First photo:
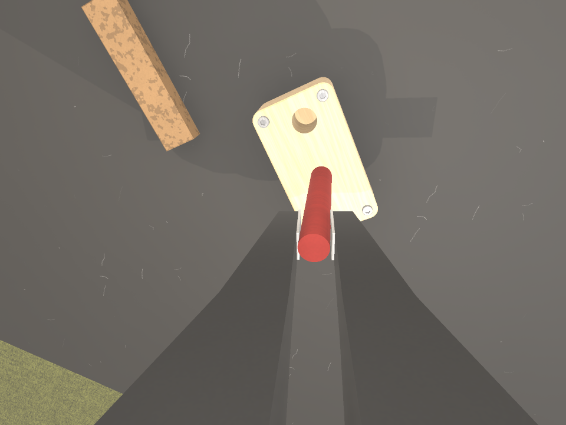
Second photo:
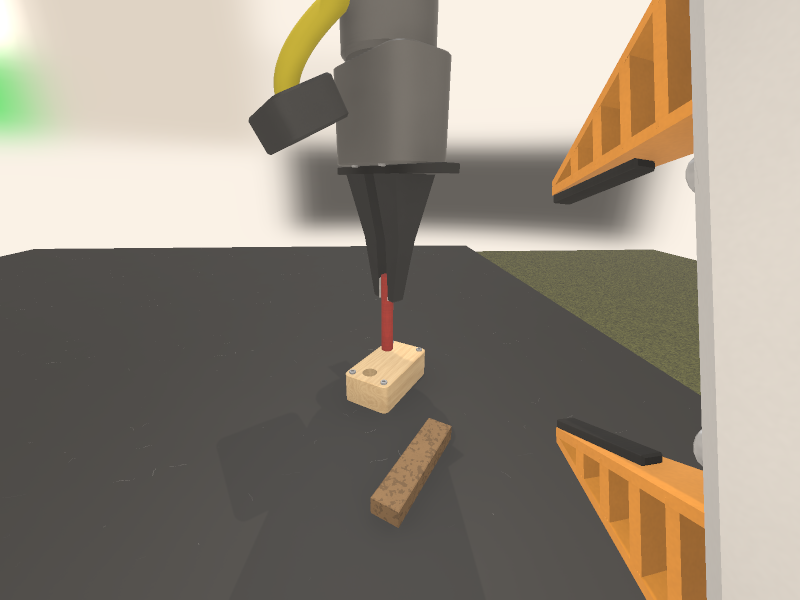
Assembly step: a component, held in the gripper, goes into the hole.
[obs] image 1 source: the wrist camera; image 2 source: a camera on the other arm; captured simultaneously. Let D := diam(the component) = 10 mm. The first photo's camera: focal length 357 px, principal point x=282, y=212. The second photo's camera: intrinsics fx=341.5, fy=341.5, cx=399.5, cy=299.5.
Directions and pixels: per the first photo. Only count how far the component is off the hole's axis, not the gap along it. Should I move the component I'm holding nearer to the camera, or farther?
I should move it nearer.

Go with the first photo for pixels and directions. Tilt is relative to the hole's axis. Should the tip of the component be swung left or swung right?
It should be swung left.

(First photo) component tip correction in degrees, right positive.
-2

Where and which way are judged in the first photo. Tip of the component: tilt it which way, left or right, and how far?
2° to the left

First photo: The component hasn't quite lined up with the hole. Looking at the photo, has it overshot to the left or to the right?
It has overshot to the right.

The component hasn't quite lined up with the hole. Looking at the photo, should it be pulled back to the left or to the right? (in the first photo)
It should be pulled back to the left.

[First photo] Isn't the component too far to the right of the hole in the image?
Yes
